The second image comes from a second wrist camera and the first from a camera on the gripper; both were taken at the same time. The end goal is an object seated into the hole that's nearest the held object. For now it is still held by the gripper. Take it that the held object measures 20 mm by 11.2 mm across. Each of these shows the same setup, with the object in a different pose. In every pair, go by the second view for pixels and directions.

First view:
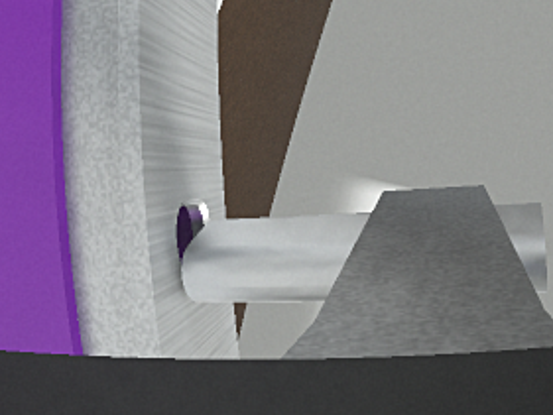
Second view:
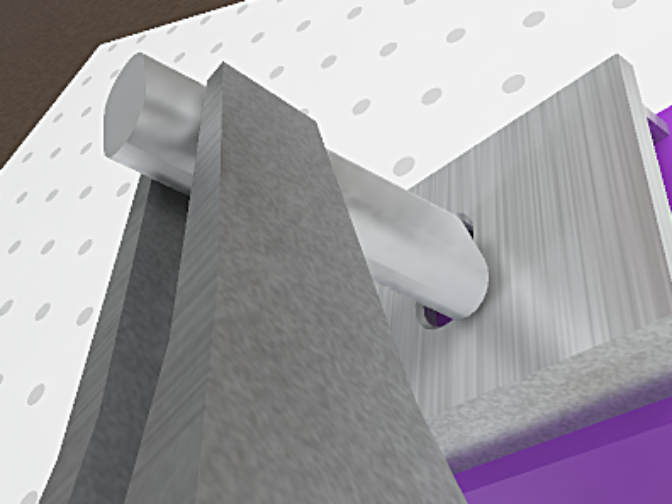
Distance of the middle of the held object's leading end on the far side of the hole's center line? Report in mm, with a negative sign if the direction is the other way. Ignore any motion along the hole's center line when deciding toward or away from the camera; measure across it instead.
-5
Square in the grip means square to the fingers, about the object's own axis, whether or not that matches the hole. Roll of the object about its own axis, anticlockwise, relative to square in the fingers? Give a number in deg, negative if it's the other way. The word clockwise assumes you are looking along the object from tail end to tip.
+5
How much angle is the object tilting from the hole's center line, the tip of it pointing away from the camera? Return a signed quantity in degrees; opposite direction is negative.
+8
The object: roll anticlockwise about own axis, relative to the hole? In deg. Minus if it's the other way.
+21

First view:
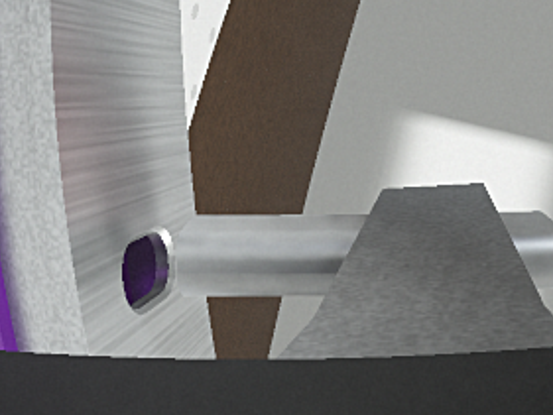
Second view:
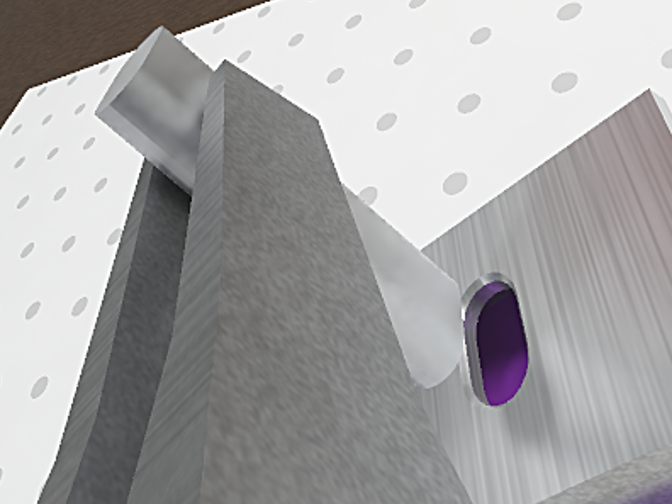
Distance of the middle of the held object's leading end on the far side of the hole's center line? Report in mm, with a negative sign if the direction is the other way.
+1
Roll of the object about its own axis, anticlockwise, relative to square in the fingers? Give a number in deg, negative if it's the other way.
-6
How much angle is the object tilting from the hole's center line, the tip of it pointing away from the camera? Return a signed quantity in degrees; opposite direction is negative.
-4
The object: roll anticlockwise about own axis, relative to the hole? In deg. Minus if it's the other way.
+5

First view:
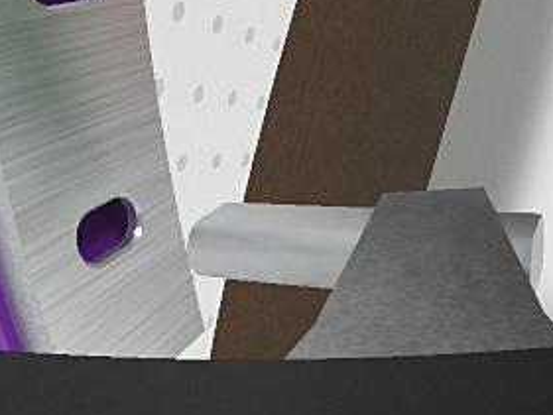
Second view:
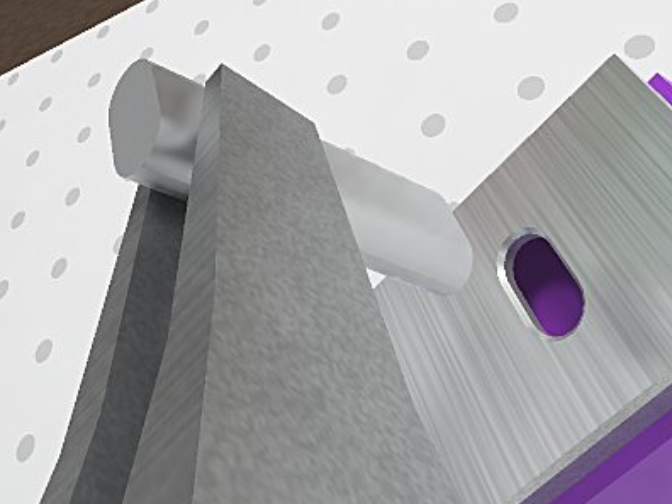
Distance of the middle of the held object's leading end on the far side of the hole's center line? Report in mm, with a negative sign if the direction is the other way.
0
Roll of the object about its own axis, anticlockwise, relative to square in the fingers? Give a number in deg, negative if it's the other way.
0
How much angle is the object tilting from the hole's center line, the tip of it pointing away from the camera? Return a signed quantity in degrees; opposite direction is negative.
0
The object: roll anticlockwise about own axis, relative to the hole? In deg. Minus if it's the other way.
0

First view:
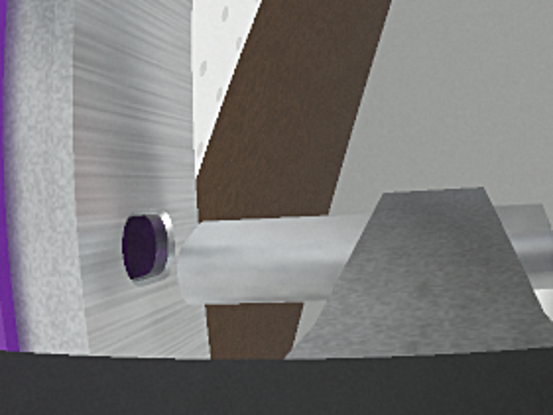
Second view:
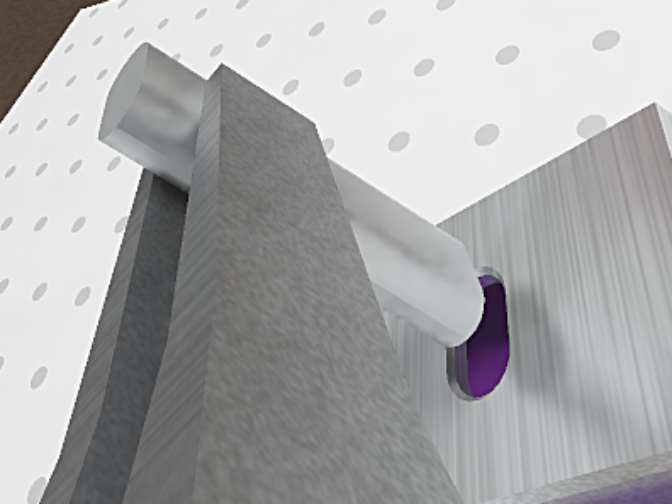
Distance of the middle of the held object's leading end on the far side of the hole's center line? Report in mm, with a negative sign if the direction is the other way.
-1
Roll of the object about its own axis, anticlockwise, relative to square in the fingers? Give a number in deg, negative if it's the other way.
+1
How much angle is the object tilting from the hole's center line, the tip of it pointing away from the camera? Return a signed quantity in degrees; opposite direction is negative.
0
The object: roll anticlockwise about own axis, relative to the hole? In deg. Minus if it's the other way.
+20
